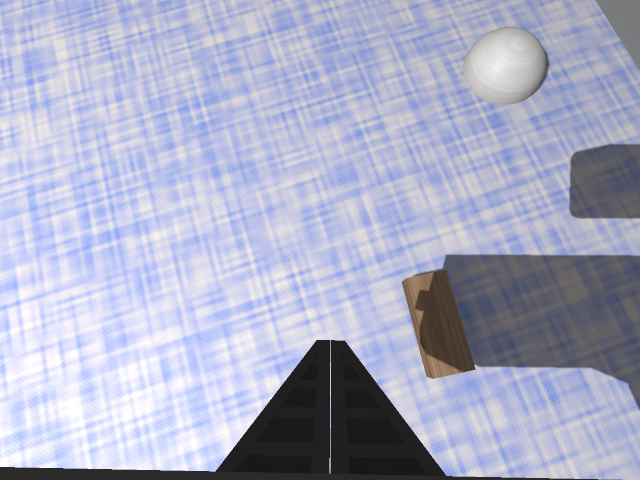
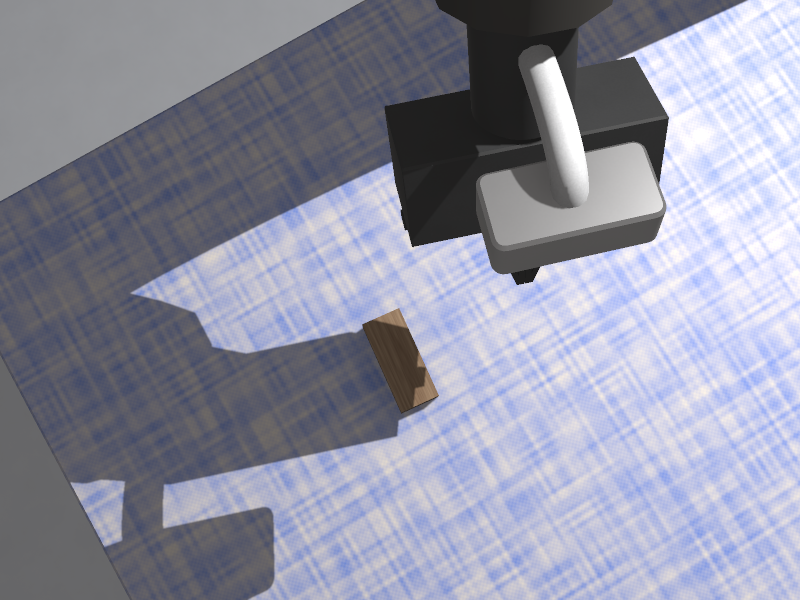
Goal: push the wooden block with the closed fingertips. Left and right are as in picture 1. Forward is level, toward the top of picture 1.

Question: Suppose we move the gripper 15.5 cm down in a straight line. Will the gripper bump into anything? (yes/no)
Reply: yes
